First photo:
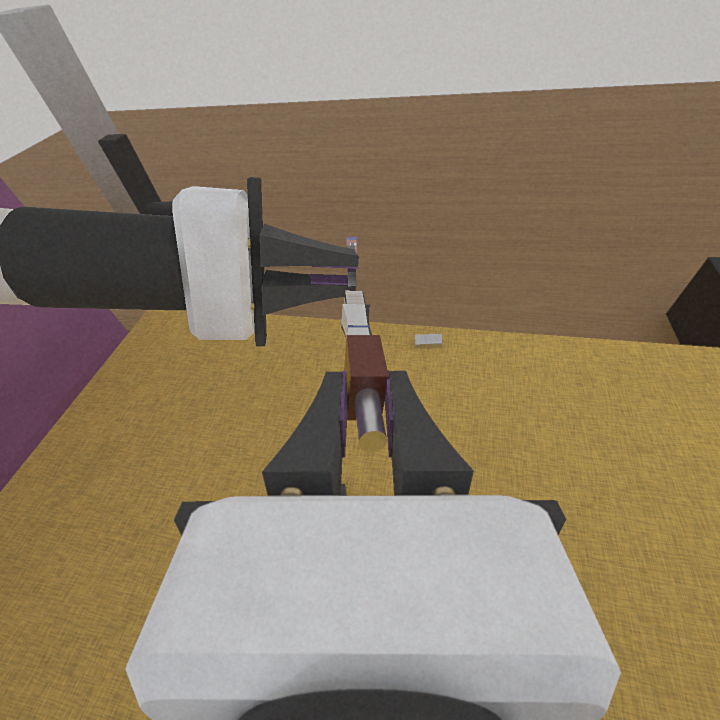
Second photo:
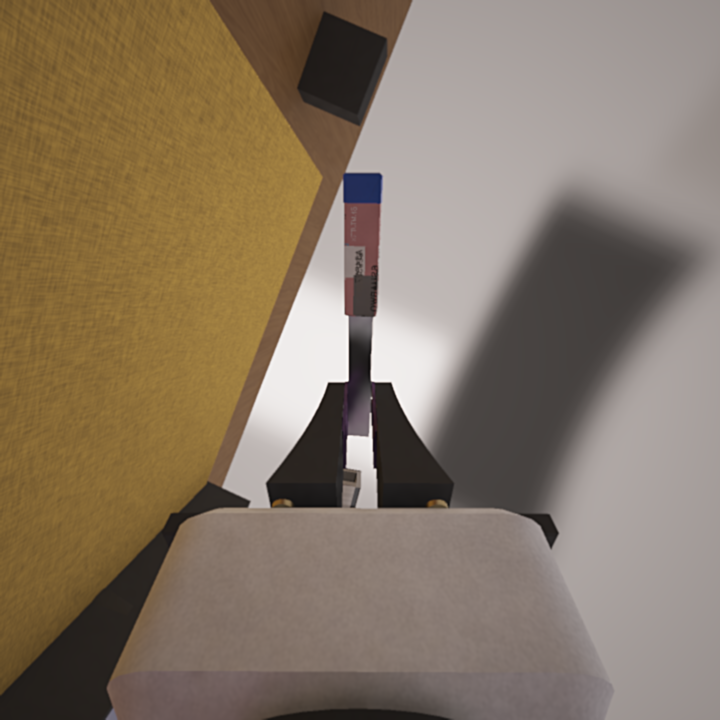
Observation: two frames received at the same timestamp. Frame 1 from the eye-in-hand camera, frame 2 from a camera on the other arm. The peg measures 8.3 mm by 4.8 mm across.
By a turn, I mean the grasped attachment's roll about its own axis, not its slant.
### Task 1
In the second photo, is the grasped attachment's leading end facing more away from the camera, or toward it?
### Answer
toward
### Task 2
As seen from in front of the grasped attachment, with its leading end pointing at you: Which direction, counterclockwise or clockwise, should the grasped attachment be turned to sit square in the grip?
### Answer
clockwise
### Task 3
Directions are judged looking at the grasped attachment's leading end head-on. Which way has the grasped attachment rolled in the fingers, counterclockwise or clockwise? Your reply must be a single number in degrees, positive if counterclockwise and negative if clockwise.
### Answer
6
